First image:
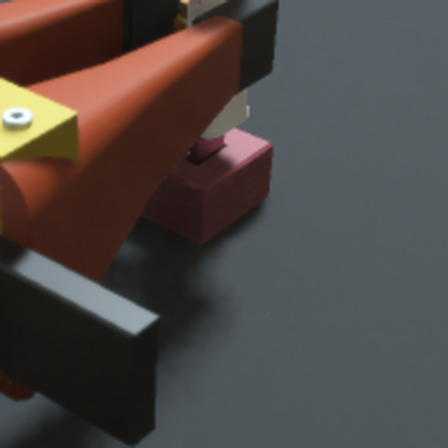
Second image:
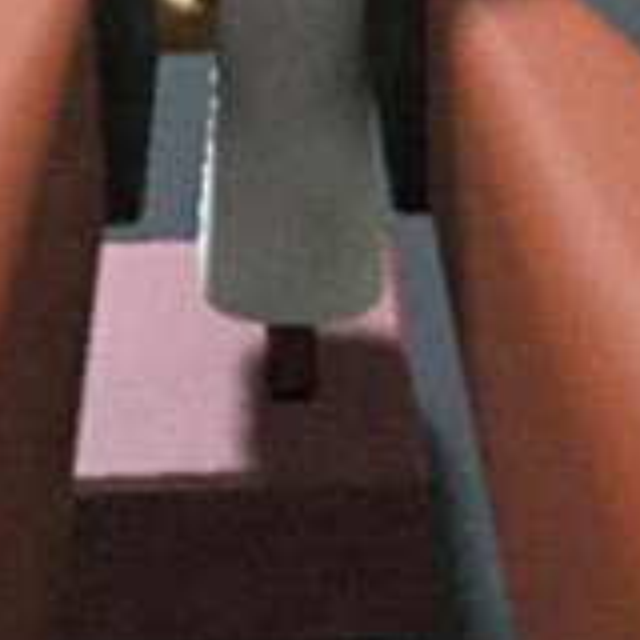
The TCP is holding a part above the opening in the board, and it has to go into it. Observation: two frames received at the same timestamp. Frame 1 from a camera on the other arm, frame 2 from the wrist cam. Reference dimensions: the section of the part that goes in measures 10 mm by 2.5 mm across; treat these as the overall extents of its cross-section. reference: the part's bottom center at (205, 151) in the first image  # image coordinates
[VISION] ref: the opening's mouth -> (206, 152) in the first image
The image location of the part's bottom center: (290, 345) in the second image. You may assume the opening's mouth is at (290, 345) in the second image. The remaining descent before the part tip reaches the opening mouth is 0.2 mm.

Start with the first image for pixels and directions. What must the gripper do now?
It's lined up and straight, so guide it straight in.
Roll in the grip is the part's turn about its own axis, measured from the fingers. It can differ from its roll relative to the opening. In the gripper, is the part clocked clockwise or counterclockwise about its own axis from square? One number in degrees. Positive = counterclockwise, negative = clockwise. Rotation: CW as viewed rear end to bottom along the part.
0
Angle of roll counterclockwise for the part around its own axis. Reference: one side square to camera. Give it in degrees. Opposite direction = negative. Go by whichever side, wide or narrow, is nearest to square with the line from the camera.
-34
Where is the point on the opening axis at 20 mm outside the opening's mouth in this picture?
(211, 69)
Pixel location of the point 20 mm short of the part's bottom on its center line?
(213, 69)
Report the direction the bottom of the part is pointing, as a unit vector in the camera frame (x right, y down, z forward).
[-0.04, 0.74, 0.67]
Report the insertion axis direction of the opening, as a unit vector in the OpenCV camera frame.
[-0.02, 0.75, 0.66]
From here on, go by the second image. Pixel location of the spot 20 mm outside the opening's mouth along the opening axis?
(282, 110)
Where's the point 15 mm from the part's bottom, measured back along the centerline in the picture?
(291, 170)
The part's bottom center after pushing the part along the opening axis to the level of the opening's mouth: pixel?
(290, 347)
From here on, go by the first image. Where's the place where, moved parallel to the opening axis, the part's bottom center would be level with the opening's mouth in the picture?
(205, 152)
